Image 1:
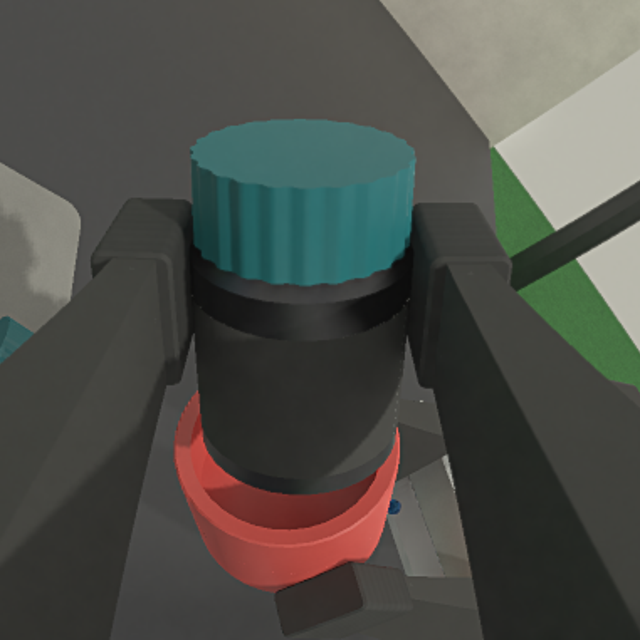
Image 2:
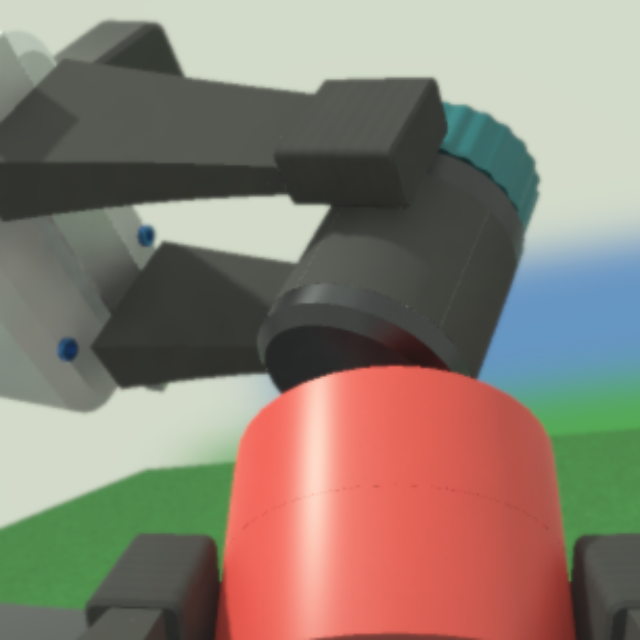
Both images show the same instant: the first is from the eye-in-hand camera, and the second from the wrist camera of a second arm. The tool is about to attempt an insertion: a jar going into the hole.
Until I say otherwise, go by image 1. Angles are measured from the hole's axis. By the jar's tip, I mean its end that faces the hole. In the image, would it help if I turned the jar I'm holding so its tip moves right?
Yes
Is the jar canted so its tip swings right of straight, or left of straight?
Left
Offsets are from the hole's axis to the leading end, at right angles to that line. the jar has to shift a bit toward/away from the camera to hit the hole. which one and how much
away, 5.4 mm
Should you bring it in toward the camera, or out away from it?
Out away from it
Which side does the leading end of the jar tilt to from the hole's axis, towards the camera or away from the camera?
Towards
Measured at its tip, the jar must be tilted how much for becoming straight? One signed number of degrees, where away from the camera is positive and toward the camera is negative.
+20°
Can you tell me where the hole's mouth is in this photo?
[286, 442]
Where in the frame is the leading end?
[299, 436]
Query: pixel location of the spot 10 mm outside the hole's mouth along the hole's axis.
[284, 415]
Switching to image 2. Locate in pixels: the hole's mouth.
[395, 470]
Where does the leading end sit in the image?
[353, 391]
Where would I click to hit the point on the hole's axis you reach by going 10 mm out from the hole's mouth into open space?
[395, 410]
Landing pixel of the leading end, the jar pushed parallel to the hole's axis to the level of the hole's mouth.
[350, 465]
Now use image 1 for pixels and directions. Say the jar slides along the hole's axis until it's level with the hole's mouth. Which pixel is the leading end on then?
[300, 468]
